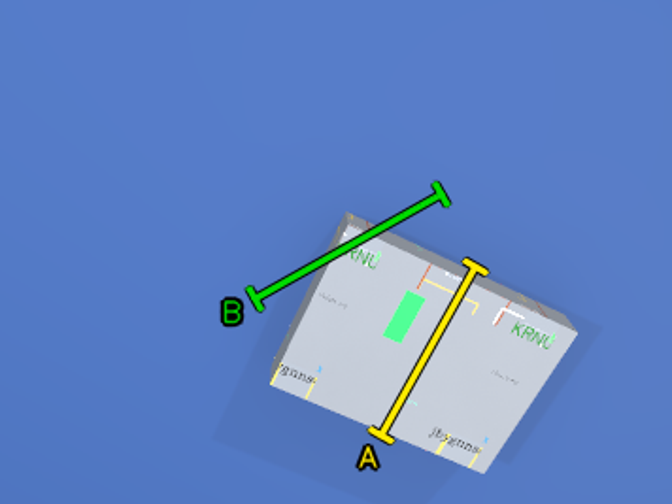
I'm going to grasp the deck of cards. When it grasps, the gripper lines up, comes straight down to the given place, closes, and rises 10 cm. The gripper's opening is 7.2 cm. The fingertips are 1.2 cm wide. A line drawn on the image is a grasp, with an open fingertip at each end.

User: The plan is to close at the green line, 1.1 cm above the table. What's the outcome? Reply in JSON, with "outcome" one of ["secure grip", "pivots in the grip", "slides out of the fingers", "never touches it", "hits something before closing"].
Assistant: {"outcome": "slides out of the fingers"}
